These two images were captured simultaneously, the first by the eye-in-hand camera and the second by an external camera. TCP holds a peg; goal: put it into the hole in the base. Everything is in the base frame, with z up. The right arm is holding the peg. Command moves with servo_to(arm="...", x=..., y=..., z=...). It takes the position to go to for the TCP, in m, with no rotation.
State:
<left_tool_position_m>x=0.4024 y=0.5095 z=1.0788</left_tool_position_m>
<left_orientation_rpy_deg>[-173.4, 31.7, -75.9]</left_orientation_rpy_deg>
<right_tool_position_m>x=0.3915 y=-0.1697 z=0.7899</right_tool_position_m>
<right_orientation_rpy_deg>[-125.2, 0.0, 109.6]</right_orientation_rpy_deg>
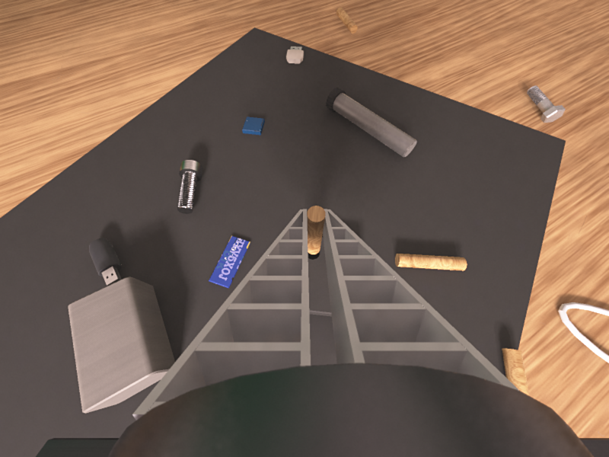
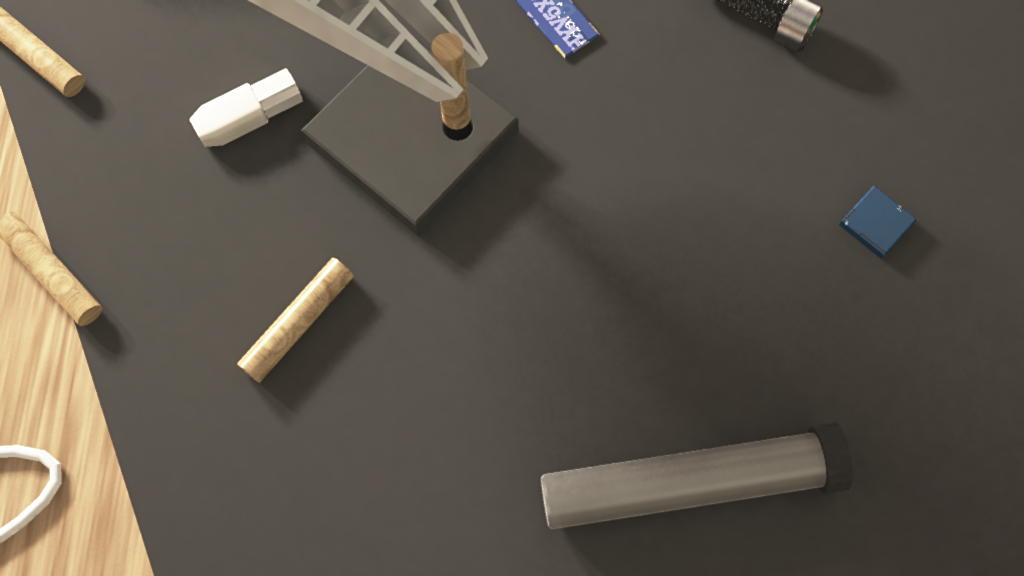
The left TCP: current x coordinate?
0.4024
